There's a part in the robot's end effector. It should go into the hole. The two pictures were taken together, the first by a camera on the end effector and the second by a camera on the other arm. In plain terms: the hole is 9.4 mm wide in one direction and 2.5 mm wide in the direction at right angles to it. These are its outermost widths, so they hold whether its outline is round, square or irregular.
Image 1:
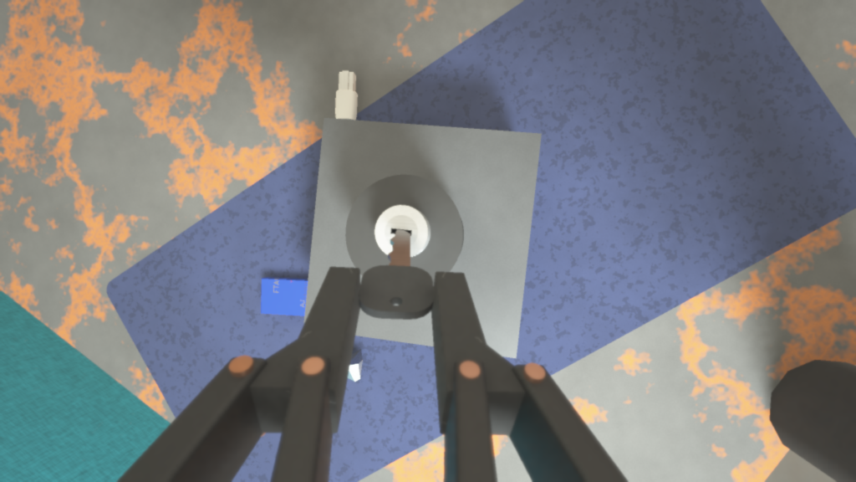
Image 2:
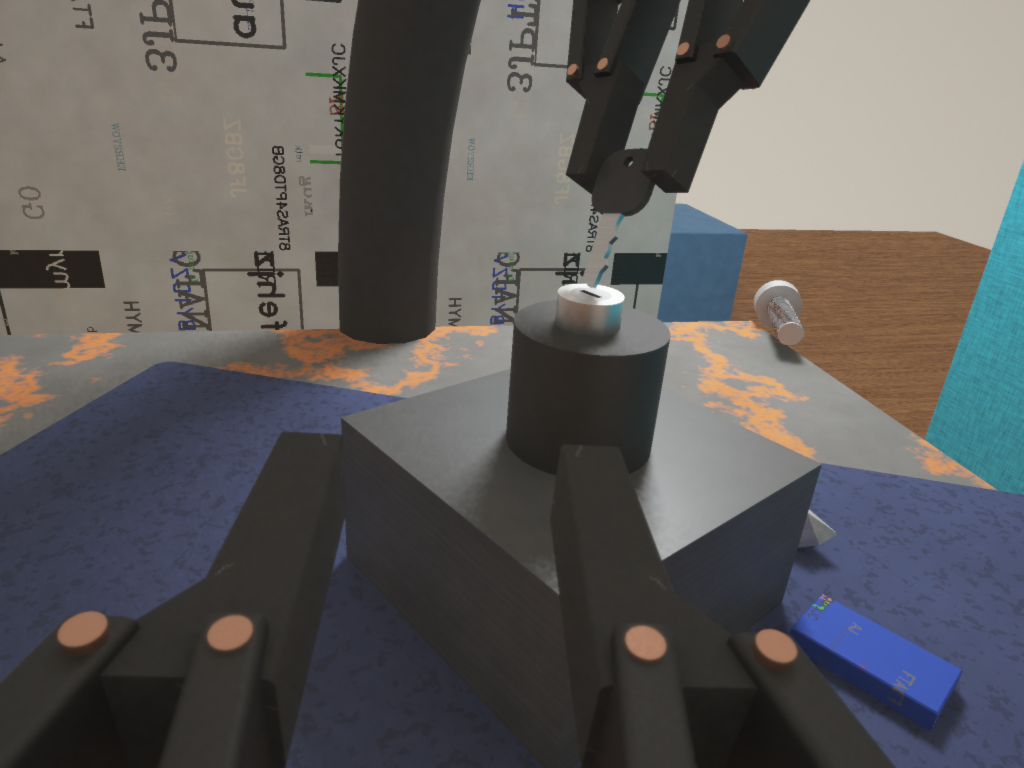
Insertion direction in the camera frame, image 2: [-0.07, 0.90, 0.42]
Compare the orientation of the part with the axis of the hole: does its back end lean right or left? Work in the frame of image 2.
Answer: Right
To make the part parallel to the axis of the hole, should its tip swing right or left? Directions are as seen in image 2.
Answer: Right
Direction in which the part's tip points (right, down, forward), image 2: [-0.30, 0.95, -0.07]
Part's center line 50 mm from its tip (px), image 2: [633, 155]
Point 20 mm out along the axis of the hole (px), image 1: [391, 231]
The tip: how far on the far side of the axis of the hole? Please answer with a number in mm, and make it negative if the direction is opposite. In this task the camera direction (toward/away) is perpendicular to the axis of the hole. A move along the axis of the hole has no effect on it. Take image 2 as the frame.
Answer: 0.0
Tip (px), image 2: [591, 287]
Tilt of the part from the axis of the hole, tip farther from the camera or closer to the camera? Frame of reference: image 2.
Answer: Closer
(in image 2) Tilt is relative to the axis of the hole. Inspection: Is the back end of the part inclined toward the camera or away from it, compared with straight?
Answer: The back end is inclined 30° away from the camera.
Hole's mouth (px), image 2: [590, 294]
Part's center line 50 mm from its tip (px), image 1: [395, 311]
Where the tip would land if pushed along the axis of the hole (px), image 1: [401, 232]
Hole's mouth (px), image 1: [401, 232]
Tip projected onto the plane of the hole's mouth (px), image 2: [590, 294]
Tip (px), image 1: [400, 231]
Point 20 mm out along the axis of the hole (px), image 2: [597, 238]
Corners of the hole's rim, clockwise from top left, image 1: [391, 228], [411, 230], [411, 235], [390, 233]
